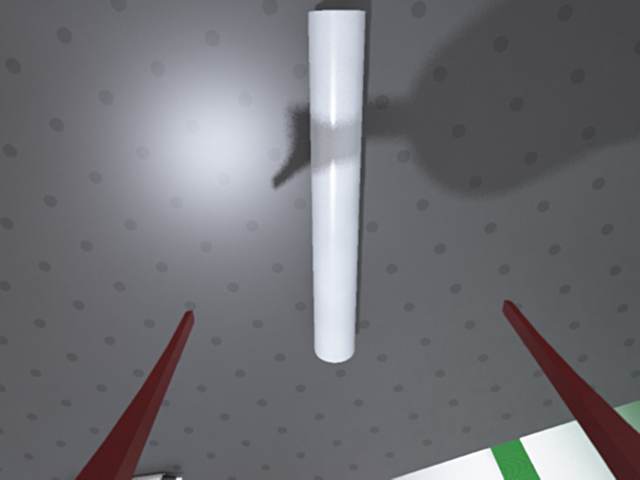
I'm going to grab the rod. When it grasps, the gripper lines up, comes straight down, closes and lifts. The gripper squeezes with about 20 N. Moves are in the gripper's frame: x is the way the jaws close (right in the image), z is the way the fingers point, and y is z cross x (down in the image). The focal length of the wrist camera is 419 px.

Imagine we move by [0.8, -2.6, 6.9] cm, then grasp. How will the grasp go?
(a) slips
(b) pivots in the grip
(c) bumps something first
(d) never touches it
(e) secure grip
a

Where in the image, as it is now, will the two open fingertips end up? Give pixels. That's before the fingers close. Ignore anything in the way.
[239, 182] and [469, 175]

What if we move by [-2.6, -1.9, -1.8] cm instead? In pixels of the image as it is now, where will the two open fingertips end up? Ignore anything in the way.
[77, 301] and [450, 289]

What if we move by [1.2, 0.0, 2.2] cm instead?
[236, 282] and [509, 273]

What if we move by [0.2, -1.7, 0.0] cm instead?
[192, 271] and [518, 261]

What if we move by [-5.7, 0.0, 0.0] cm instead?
[30, 320] and [341, 310]
